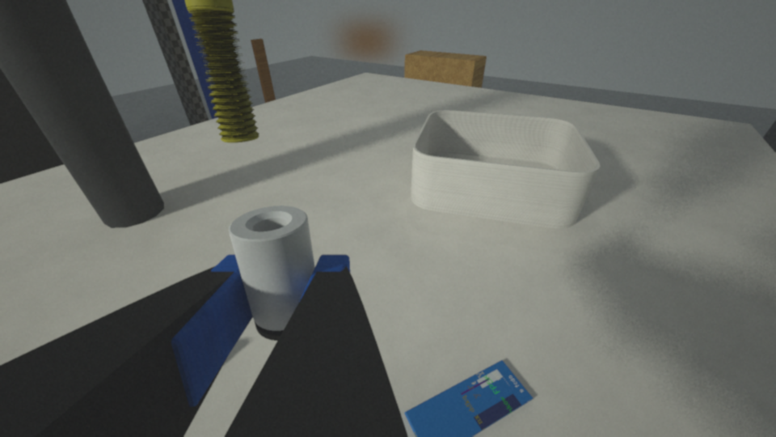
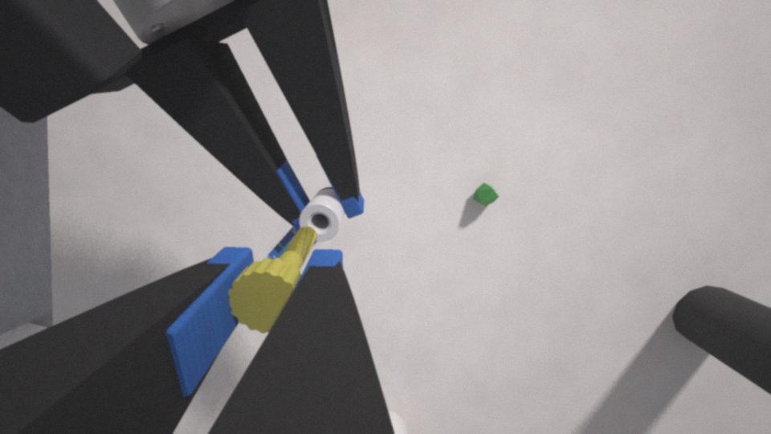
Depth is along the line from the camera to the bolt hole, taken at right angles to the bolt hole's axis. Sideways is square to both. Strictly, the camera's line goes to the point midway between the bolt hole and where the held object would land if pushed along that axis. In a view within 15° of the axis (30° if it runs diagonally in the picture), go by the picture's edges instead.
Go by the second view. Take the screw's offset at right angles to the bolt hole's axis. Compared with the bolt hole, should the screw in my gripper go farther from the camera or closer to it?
It should go farther from the camera.

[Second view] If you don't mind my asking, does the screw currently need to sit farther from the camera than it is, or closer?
farther

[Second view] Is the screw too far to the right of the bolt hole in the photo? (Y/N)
N

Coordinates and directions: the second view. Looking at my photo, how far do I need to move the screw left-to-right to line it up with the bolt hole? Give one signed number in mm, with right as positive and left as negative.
+1.7 mm
